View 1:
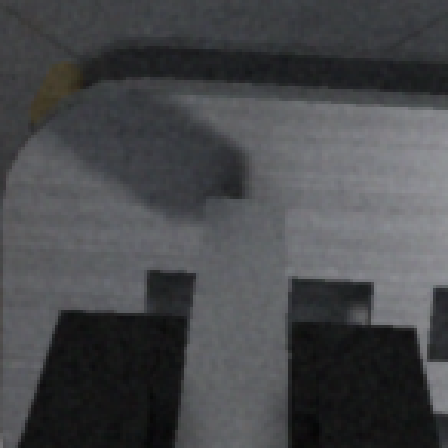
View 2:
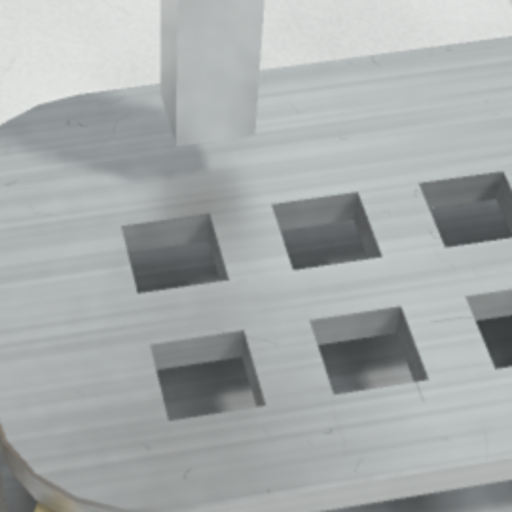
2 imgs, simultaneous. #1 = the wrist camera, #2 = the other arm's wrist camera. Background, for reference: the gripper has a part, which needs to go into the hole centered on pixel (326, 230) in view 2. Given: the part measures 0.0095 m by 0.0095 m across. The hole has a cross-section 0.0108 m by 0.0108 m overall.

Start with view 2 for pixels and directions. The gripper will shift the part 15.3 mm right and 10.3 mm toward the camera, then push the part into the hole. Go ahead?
Yes. It's already straight, so go ahead.
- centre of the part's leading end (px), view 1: (243, 235)
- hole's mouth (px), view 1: (329, 318)
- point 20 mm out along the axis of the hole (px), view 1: (335, 397)
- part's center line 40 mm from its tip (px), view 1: (234, 406)
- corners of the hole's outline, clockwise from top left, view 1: (290, 278), (374, 282), (367, 358), (284, 353)
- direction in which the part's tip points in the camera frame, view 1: [-0.01, -0.32, 0.95]
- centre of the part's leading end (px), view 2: (206, 114)
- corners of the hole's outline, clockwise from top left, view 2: (271, 204), (358, 191), (382, 257), (292, 270)
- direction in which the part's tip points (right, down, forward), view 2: [0.01, 0.57, 0.82]
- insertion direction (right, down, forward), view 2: [0.01, 0.57, 0.82]
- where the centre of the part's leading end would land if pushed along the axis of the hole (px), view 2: (205, 160)
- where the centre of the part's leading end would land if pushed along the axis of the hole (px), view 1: (245, 211)
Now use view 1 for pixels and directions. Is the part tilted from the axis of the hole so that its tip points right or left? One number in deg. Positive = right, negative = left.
0
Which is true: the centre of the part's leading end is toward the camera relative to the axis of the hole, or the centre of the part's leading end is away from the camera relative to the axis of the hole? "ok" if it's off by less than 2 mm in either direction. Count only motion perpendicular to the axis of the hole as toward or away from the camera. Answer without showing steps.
toward
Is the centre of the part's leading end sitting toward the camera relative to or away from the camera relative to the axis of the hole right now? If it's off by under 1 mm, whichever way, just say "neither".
toward
